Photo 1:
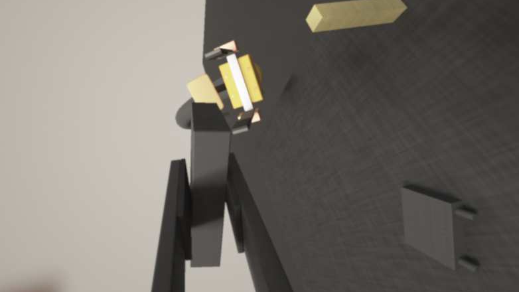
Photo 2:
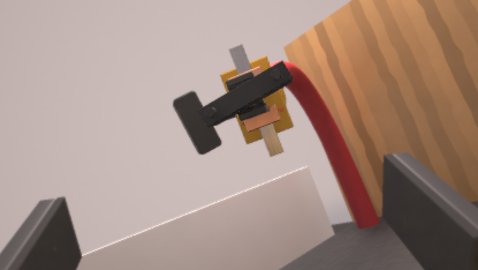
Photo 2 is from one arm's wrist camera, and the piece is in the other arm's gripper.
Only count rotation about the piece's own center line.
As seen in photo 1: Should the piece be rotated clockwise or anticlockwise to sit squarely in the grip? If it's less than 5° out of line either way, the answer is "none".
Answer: anticlockwise
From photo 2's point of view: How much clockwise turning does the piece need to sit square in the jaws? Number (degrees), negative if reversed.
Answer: 9
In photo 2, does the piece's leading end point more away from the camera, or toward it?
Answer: toward
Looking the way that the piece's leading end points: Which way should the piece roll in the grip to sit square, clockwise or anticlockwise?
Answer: anticlockwise
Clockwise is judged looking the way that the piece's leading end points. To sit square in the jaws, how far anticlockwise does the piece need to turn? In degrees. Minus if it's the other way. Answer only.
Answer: 9
